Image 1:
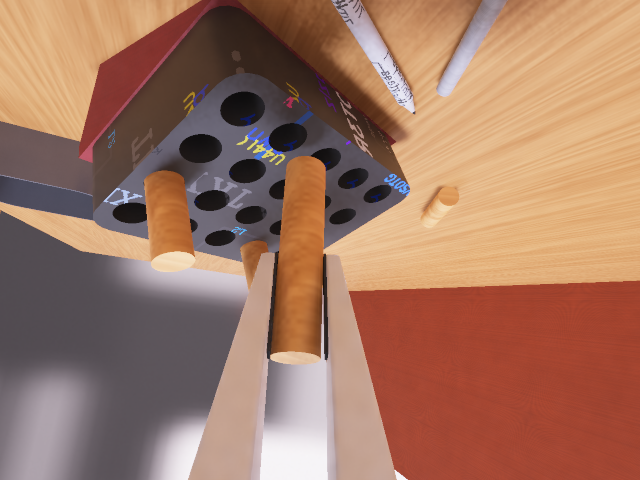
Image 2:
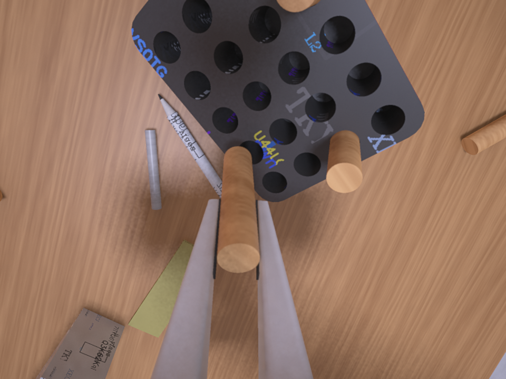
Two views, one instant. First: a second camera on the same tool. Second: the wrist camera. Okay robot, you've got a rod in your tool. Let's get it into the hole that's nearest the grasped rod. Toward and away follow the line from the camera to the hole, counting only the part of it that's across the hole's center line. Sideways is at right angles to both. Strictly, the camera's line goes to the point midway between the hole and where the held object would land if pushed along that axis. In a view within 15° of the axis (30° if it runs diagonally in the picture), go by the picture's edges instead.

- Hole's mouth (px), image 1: (288, 138)
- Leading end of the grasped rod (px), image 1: (306, 169)
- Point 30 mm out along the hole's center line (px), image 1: (306, 197)
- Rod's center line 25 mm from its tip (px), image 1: (302, 222)
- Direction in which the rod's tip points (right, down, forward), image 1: [0.03, -0.86, 0.50]
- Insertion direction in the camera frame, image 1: [-0.26, -0.85, 0.46]
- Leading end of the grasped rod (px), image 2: (237, 158)
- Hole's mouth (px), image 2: (250, 152)
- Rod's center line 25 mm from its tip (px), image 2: (238, 183)
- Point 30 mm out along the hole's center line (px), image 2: (236, 177)
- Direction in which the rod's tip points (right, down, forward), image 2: [-0.04, -0.57, 0.82]
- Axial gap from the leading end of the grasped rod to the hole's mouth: 14.9 mm
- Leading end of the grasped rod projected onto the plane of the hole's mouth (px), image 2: (244, 147)
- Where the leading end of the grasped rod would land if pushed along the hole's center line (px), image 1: (297, 141)
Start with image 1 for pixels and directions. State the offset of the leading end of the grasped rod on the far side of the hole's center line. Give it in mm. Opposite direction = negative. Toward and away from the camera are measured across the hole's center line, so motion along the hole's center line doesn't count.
+3.6
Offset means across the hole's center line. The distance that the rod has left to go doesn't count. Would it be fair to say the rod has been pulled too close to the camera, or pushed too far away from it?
pushed
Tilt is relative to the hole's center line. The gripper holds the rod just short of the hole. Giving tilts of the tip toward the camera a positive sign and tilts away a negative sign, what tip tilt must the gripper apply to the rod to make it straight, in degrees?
+5°
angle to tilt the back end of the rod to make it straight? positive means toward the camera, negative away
-5°
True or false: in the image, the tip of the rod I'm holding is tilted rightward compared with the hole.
True
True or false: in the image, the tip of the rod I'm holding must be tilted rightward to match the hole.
False
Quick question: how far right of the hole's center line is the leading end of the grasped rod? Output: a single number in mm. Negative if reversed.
+3.1
